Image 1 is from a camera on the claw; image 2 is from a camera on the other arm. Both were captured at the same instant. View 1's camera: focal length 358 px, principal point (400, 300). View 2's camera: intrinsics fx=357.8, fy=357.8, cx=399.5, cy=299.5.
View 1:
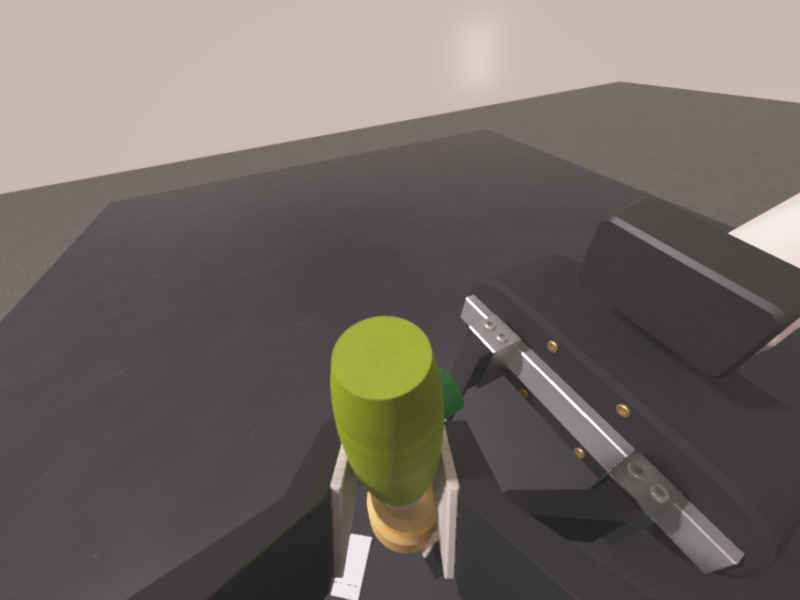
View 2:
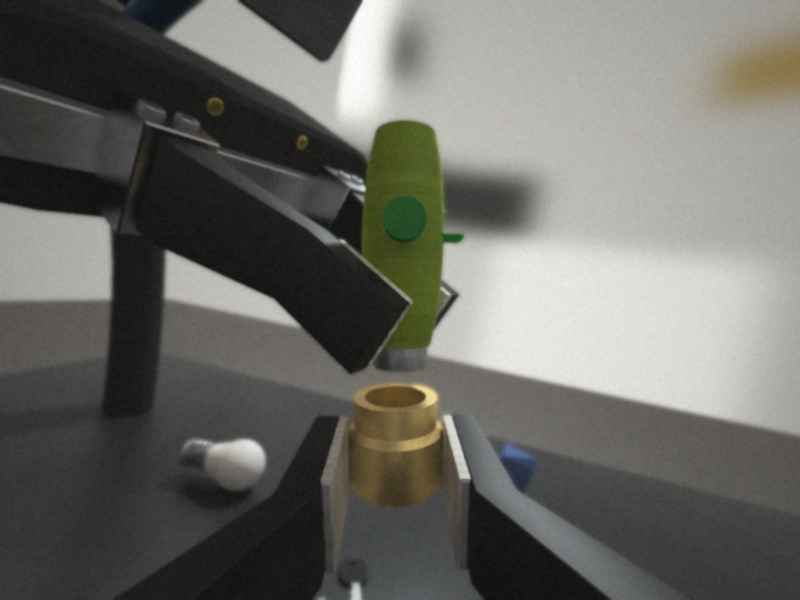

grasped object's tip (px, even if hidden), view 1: (400, 480)
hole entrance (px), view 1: (407, 489)
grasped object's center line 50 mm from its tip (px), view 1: (387, 392)
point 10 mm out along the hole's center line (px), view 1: (408, 478)
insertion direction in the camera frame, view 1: [-0.01, 0.69, 0.72]
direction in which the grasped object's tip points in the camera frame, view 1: [0.05, 0.69, 0.72]
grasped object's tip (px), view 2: (399, 366)
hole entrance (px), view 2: (395, 395)
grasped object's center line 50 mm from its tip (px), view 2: (404, 180)
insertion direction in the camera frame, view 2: [0.01, 1.00, 0.08]
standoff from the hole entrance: 0.7 cm
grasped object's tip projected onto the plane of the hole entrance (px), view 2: (400, 393)
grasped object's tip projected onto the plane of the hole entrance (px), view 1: (399, 489)

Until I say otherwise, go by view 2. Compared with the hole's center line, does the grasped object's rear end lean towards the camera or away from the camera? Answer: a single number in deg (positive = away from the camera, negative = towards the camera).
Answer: 3

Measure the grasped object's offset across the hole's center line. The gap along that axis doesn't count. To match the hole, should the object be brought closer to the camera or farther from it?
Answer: Closer

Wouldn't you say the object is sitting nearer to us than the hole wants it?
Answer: No
